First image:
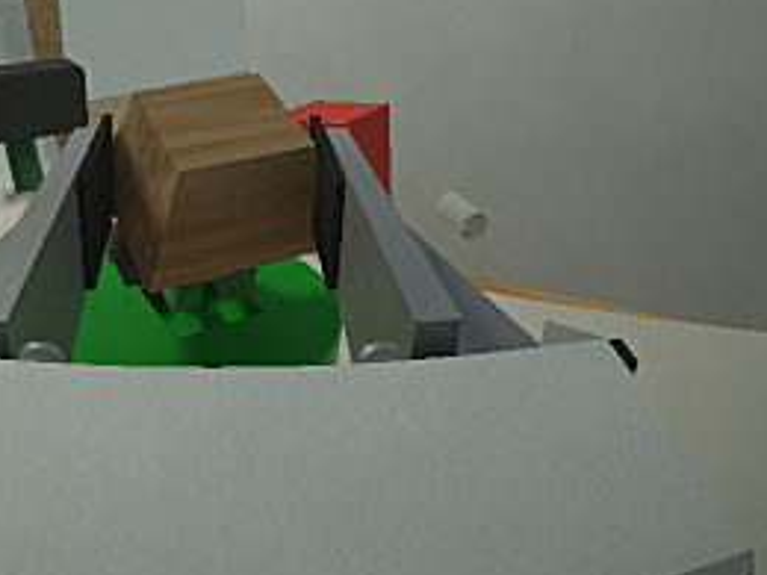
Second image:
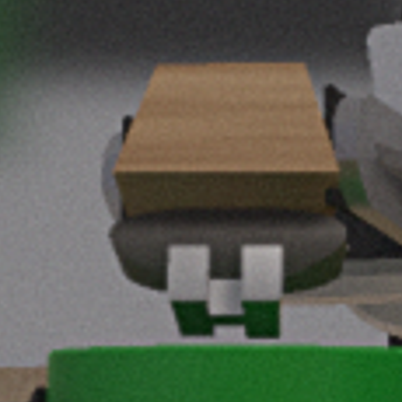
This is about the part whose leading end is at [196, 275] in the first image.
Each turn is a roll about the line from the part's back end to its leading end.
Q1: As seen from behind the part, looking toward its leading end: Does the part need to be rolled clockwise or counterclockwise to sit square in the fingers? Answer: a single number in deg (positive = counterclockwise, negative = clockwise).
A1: -23
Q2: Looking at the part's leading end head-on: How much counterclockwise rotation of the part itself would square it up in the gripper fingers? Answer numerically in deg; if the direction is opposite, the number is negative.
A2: +23
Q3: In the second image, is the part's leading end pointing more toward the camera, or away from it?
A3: toward
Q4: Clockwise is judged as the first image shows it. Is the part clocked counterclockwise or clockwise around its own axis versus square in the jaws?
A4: counterclockwise
